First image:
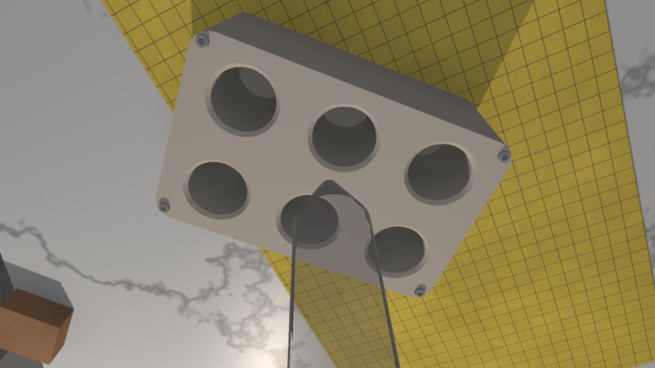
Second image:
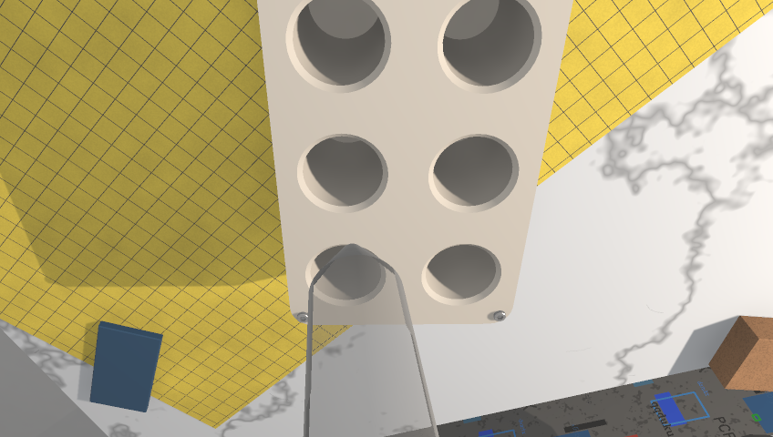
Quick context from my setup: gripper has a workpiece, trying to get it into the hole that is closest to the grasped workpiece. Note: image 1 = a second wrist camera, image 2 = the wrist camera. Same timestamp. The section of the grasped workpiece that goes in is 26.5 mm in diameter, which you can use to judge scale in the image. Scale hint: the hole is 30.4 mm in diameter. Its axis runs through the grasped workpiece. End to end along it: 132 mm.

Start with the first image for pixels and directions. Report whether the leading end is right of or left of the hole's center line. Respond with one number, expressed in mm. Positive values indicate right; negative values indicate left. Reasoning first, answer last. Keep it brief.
Leading end at (329, 186), hole at (344, 139)
Gap along the axis ≈ 43.1 mm
Pushed straight in, it lands at (333, 144)
Its miss has a component of 10.3 px left
Scale that way ≈ 2.13 px/mm
Offset = 10.3 / 2.13 = 4.8 mm
Final answer: -4.8
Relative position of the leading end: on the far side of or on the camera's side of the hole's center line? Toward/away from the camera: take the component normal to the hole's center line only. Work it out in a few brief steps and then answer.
The first image: leading end at (329, 186), hole at (344, 139)
The second image: leading end at (352, 252), hole at (342, 175)
Let g be the gap along the axis, d the offset away from the first image's camera, and s the offset to the right in the first image
s ≈ -4.8 mm
In the first image it looks 18.4 mm out along the axis: 0.36 g + 0.93 d + 0.03 s = 18.4
In the second image it looks 24.1 mm out along the axis: 0.49 g - 0.33 d - 0.8 s = 24.1
Solving: g = 43.4 mm, d = 3.1 mm
Final answer: far side
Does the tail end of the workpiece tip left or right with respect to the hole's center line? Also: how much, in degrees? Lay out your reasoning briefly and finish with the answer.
Leading end at (329, 186)
50 mm back along its center line: (336, 283)
If it were straight, that would be at (320, 269)
The difference has a component of 16.9 px right
At about 3.51 px/mm, that's 16.9 / 3.51 = 4.8 mm
Its tail end leans asin(4.8 / 50) = 6° that way, so its leading end points left
Final answer: 6° right
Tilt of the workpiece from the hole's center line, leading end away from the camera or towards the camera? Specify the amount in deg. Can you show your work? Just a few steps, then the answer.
Leading end at (329, 186)
50 mm back along its center line: (336, 283)
If it were straight, that would be at (320, 269)
The difference has a component of 14.7 px away from the camera
At about 2.78 px/mm, that's 14.7 / 2.78 = 5.3 mm
Its tail end leans asin(5.3 / 50) = 6° that way, so its leading end points towards the camera
Final answer: 6° towards
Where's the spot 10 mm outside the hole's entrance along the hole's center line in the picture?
(343, 147)
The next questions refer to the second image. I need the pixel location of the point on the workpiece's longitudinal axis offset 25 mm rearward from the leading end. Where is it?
(356, 298)
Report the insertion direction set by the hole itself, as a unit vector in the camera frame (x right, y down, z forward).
[-0.02, -0.55, 0.83]
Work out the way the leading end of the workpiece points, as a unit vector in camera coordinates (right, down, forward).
[-0.10, -0.44, 0.89]
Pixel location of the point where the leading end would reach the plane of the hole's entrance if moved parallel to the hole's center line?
(354, 183)
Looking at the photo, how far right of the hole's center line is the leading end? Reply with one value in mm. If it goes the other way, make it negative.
4.6
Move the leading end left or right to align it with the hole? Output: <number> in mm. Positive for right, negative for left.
-4.6
